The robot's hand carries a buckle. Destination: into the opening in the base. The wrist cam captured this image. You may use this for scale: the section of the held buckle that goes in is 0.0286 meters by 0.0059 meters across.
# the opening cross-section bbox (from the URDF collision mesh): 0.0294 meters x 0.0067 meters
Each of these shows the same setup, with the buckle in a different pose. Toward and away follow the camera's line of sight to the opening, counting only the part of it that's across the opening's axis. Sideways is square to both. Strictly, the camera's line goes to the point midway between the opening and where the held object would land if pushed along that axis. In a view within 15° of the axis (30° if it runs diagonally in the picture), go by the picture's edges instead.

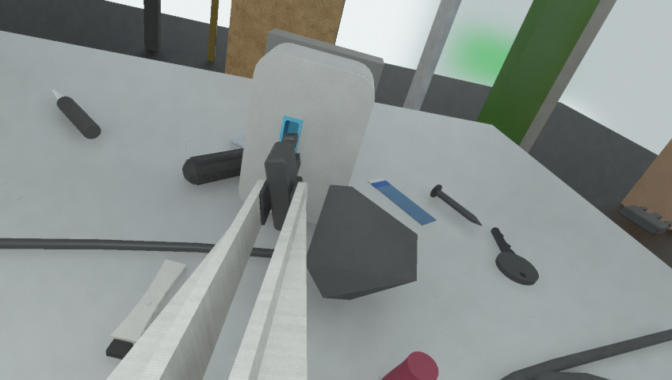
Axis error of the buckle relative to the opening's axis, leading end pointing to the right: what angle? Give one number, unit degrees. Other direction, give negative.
0
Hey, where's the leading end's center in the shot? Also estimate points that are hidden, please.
[294, 158]
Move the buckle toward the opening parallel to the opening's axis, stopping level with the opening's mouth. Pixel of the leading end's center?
[295, 155]

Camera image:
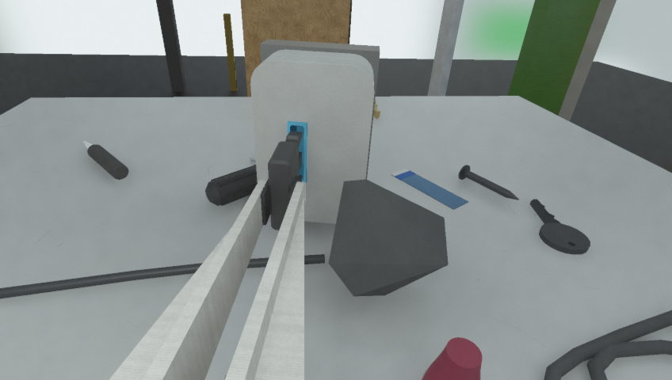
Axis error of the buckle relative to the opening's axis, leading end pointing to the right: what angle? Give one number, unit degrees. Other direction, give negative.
0
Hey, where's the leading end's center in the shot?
[296, 156]
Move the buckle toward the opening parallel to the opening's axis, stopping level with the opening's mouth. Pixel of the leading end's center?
[296, 154]
